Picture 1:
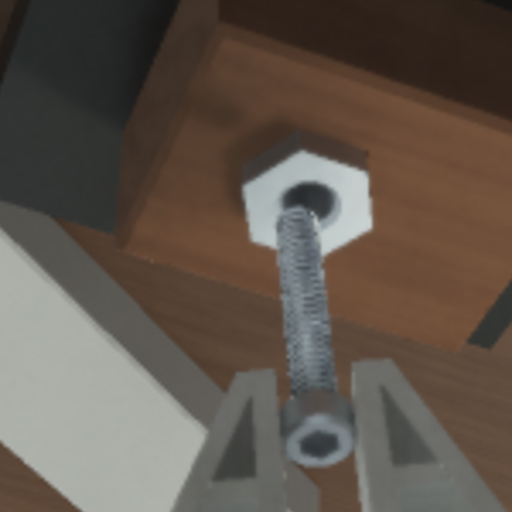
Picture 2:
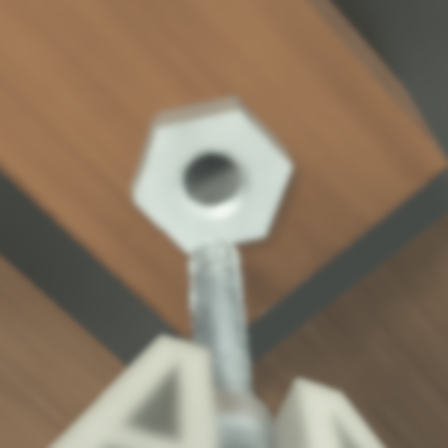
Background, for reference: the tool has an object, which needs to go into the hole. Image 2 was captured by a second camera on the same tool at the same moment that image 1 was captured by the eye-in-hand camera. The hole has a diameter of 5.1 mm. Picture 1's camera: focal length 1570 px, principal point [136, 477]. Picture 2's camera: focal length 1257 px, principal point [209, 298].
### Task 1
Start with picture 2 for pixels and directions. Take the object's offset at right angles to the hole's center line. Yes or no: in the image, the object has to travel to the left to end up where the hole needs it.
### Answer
No
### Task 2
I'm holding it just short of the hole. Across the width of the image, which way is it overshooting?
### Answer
To the left.
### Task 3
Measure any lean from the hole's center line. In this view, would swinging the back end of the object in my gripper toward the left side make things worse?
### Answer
Yes
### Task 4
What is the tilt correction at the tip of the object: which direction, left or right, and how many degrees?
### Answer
Left, 2°
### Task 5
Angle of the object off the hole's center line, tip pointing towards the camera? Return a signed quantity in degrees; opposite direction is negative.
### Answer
-1
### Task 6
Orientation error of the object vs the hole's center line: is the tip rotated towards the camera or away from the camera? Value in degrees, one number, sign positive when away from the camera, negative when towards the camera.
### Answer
1
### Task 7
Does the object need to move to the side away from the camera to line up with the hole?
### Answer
No
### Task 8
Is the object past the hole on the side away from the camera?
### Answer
Yes
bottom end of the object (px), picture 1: [296, 221]
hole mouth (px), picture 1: [308, 207]
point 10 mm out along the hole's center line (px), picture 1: [310, 277]
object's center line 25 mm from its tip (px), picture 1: [316, 418]
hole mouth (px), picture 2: [212, 183]
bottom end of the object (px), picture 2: [213, 258]
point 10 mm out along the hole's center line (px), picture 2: [222, 236]
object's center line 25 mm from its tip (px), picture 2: [225, 432]
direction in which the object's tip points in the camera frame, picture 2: [-0.03, -0.48, 0.88]
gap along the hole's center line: 6 mm
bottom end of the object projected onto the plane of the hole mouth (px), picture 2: [208, 224]
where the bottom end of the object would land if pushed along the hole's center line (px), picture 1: [295, 178]
